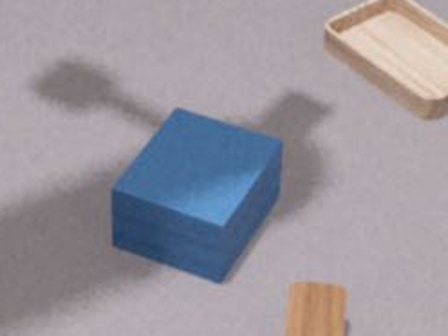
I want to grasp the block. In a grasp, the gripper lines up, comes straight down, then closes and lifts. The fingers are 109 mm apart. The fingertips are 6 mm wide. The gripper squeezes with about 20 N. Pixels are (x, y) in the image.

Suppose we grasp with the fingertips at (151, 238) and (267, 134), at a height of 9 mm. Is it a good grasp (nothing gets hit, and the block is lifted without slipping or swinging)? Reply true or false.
false
